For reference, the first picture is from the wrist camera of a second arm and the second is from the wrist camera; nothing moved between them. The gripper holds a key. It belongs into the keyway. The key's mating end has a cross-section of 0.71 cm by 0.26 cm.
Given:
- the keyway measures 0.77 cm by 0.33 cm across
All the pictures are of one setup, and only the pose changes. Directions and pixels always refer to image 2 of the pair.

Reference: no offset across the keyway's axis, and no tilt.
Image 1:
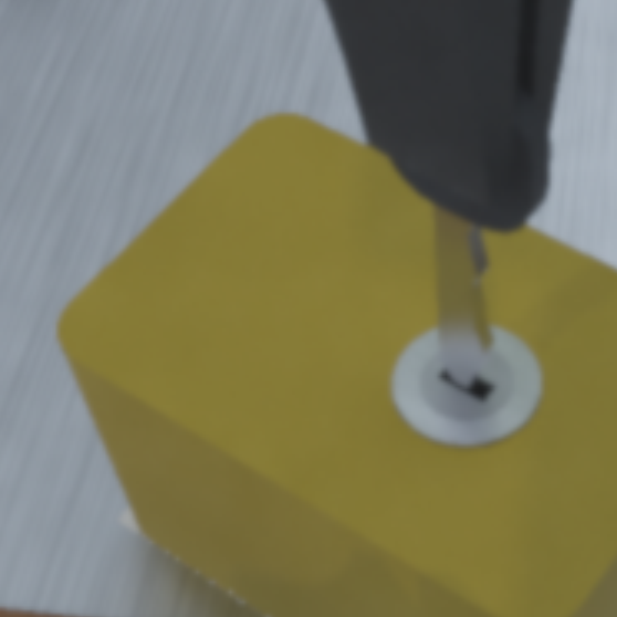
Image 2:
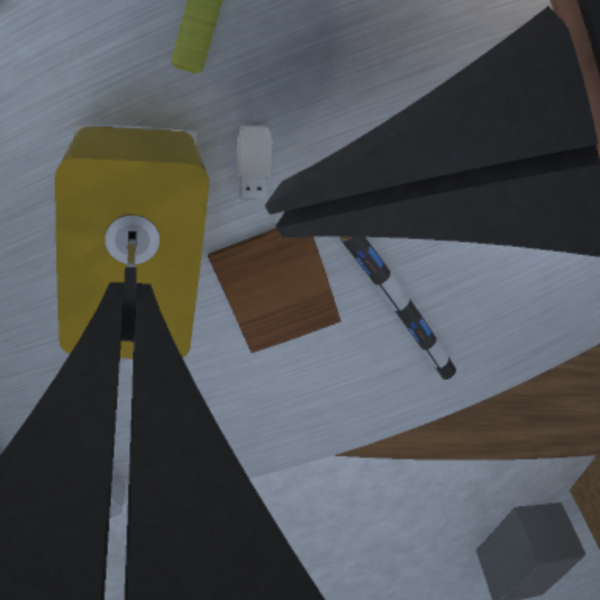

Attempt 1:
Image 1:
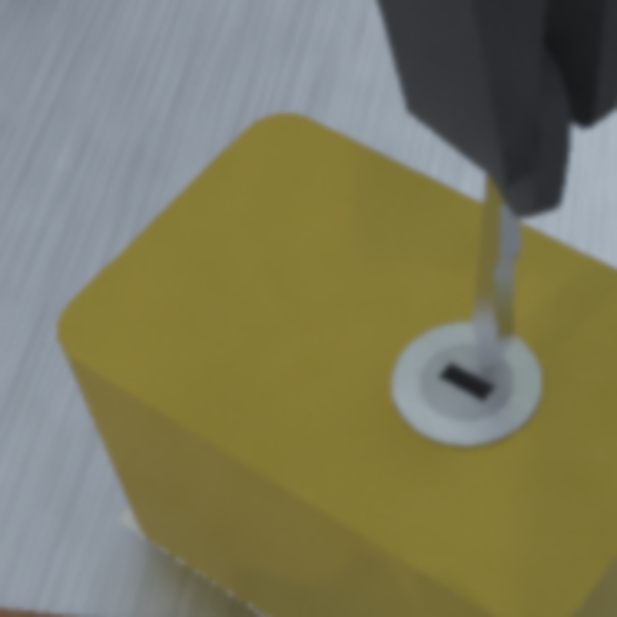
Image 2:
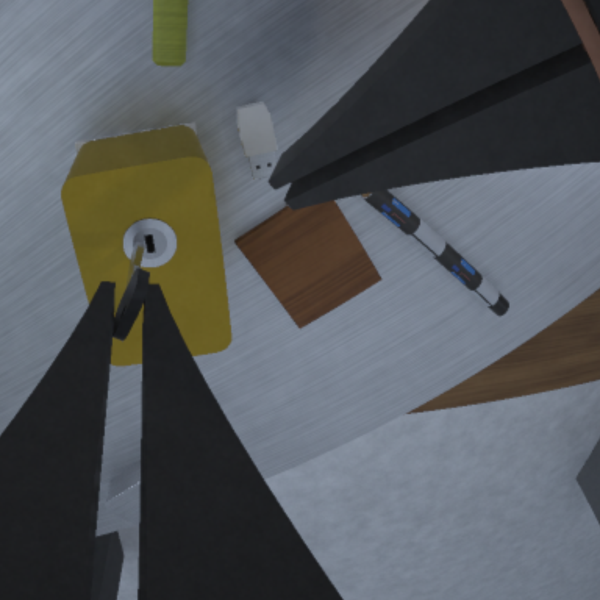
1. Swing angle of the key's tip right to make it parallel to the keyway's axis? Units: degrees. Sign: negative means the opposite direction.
-3
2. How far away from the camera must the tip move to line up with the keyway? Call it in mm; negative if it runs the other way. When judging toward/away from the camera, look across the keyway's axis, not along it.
0.3
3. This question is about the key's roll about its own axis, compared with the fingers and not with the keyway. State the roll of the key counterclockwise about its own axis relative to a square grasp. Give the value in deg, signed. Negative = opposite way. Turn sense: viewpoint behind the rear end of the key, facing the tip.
-20

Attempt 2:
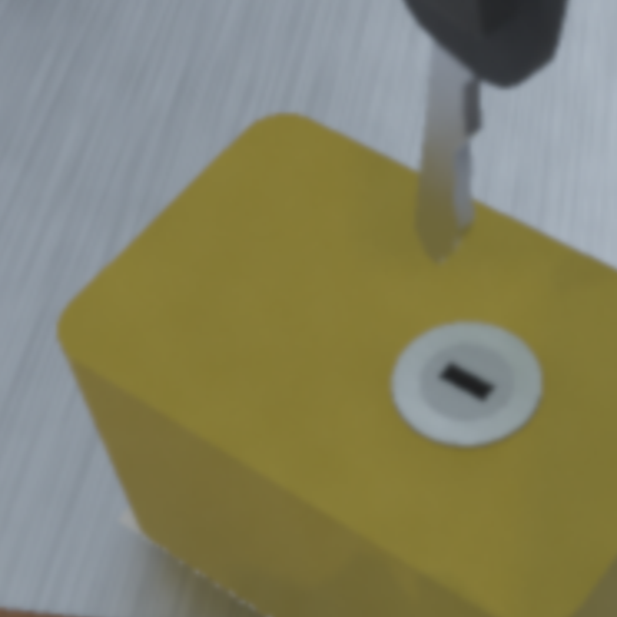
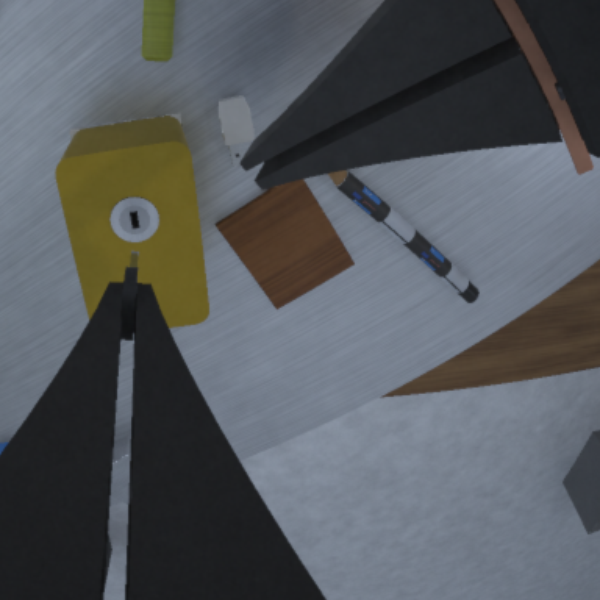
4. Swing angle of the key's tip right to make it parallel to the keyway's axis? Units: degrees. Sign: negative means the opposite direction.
-2
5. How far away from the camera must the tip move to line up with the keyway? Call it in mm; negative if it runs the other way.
-3.8
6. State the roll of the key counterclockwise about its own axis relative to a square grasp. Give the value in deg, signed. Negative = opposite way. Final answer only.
0

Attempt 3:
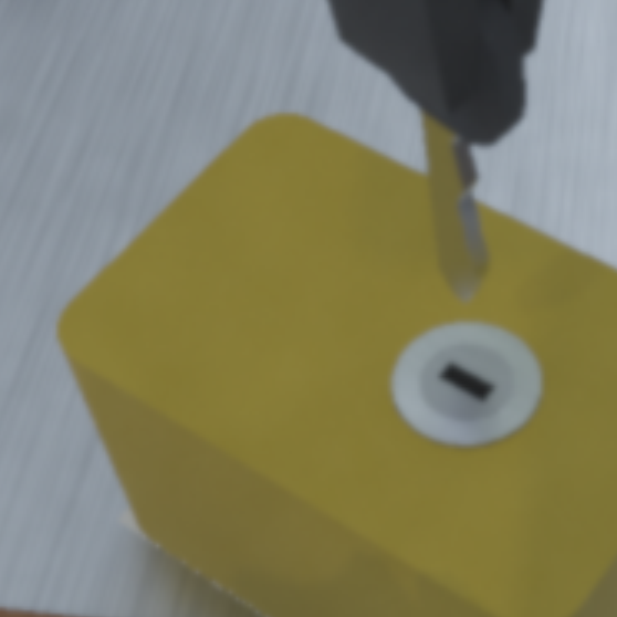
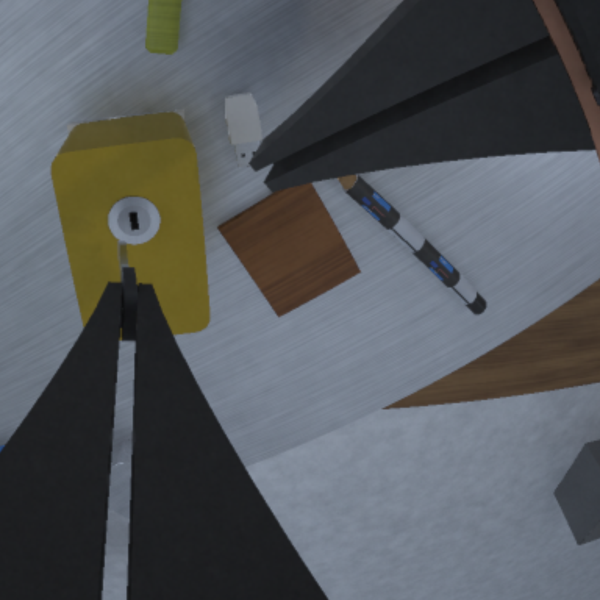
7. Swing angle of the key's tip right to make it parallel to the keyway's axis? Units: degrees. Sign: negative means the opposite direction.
5
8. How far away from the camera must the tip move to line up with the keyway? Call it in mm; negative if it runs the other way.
-4.4
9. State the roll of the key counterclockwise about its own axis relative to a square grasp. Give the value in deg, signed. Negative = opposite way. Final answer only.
0

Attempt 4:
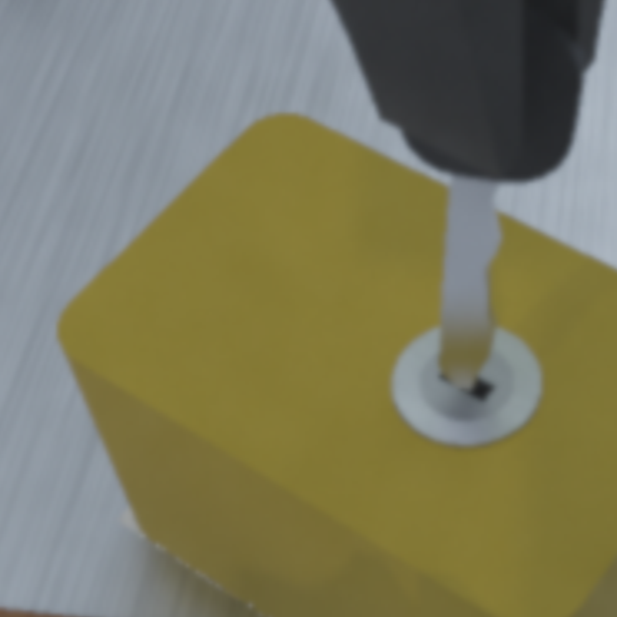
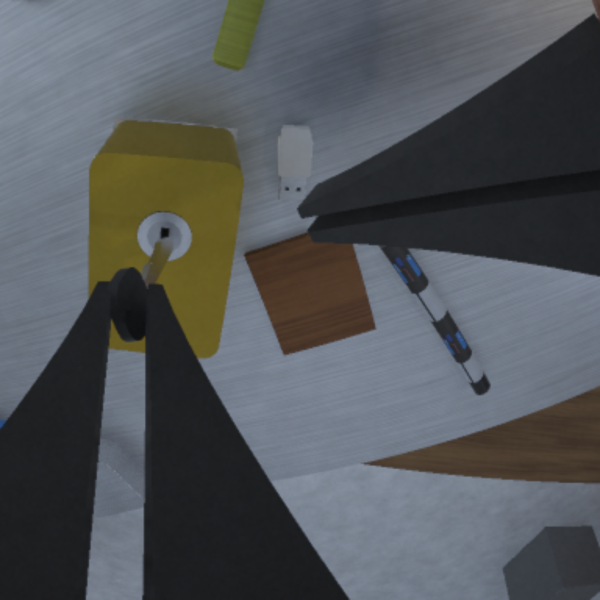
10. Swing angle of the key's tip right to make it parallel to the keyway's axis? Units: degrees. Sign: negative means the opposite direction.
-11
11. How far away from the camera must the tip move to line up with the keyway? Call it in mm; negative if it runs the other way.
1.0
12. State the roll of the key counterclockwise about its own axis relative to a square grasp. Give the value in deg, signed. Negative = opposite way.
24

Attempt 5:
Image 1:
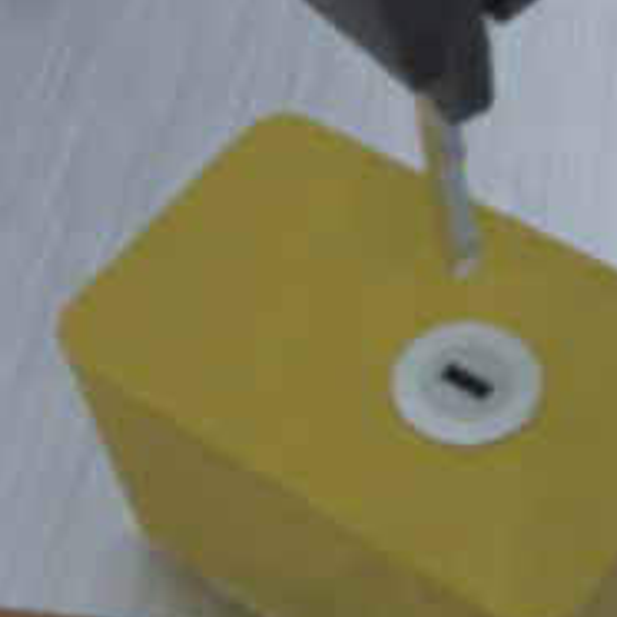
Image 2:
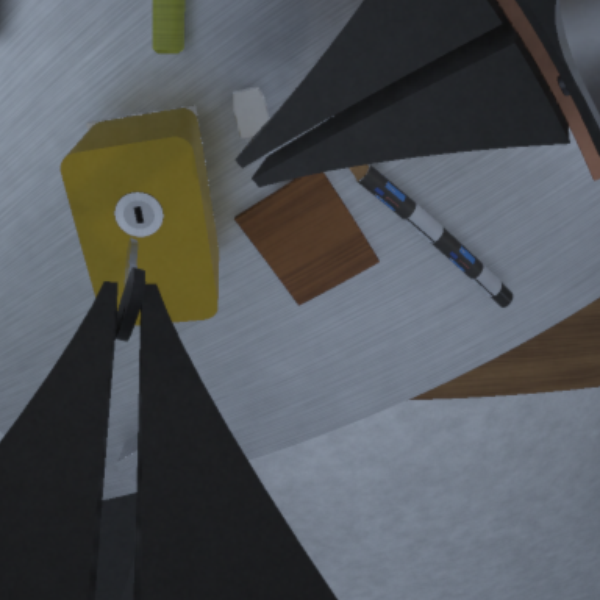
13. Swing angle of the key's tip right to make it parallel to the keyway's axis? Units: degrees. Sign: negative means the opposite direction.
7
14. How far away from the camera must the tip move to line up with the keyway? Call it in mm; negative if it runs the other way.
0.9
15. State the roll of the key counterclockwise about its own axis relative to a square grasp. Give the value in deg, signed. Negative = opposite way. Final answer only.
-14
